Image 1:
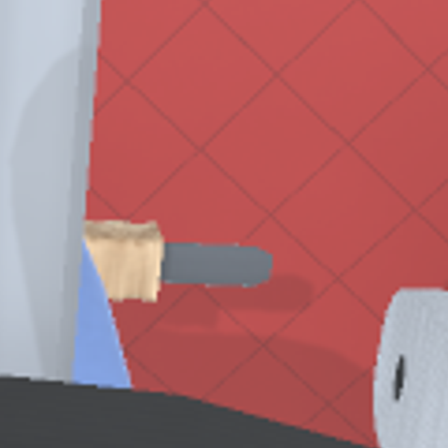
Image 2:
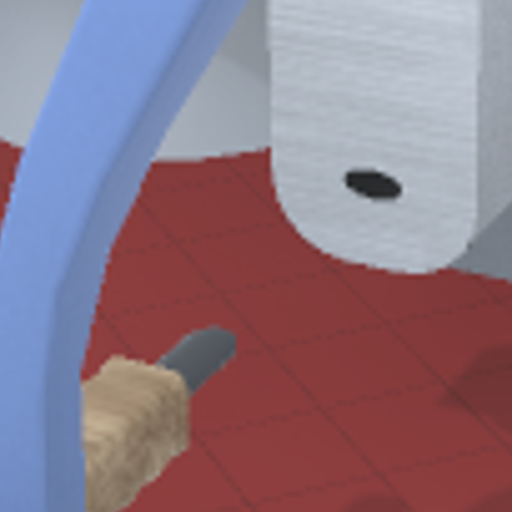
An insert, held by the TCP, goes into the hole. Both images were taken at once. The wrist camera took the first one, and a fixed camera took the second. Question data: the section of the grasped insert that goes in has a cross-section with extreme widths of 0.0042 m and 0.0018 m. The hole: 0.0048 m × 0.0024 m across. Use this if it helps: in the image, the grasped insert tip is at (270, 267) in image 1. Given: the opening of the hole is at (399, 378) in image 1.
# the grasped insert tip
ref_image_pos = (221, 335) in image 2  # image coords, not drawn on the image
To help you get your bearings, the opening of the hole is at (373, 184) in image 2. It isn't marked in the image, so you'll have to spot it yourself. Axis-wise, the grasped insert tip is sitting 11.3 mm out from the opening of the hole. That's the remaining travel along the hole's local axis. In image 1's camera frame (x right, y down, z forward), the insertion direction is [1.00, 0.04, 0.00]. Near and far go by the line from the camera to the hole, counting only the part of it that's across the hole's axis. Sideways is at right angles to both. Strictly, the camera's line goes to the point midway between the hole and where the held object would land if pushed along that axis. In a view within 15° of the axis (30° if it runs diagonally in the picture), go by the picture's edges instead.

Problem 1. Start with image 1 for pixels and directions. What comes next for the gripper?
Shift the insert 10 mm toward the bottom of the picture and 5 mm to the near side. Then push it straight in.
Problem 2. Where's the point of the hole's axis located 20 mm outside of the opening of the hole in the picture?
(187, 370)
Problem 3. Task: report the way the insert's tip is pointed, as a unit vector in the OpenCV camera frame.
[1.00, 0.05, 0.00]
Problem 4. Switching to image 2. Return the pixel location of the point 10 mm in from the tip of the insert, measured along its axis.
(155, 396)
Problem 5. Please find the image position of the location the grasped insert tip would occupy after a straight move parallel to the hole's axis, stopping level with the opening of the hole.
(288, 272)
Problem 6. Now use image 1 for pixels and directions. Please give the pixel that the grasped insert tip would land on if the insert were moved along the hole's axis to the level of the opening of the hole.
(385, 271)
